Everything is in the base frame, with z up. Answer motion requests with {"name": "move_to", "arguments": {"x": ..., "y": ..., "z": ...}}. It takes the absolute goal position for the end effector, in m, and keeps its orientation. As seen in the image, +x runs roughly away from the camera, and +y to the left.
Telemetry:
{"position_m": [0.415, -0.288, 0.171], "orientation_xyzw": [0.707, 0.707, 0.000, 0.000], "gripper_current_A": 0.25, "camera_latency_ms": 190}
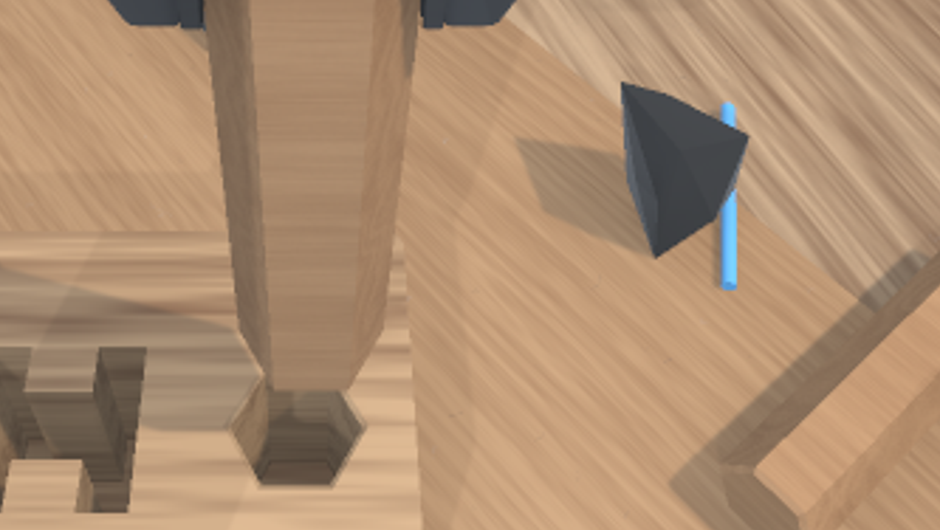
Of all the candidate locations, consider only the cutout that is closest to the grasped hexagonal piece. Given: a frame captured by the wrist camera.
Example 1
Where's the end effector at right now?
[0.415, -0.288, 0.171]
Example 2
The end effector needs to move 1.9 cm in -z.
{"name": "move_to", "arguments": {"x": 0.415, "y": -0.288, "z": 0.152}}
